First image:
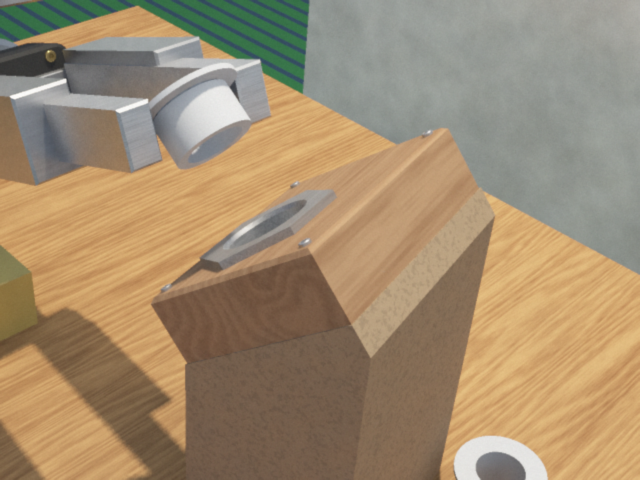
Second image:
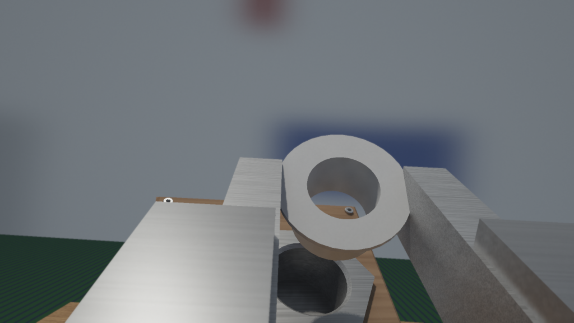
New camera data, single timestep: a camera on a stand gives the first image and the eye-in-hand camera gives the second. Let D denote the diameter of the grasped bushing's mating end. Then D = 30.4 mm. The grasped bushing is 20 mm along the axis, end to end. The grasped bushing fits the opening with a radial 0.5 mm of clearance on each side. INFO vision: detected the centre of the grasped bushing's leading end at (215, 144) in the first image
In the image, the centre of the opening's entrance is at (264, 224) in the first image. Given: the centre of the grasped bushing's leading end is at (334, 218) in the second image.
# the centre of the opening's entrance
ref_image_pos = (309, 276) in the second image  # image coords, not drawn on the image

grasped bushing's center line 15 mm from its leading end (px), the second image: (341, 195)
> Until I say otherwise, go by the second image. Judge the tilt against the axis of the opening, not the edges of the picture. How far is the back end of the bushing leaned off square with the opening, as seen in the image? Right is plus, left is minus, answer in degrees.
-2°
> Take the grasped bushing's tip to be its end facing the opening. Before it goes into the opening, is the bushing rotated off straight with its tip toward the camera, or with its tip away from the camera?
It's rotated with its tip away from the camera.
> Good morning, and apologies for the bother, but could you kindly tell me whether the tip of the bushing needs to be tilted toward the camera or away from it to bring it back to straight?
Toward
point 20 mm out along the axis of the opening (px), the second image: (322, 241)
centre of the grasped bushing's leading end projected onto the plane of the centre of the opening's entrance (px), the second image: (311, 279)
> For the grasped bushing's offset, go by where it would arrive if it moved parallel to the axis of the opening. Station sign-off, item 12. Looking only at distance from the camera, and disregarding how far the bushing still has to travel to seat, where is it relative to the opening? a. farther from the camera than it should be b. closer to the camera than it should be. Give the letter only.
b
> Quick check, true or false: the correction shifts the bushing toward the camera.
False
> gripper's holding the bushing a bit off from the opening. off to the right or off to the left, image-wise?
to the right
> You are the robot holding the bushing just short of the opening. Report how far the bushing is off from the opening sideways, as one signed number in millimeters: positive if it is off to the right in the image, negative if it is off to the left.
+1.1 mm
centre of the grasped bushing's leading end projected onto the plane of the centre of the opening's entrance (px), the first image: (261, 225)
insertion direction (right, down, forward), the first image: [0.48, 0.85, 0.21]
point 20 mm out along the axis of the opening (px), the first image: (236, 175)
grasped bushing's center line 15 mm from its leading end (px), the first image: (192, 110)
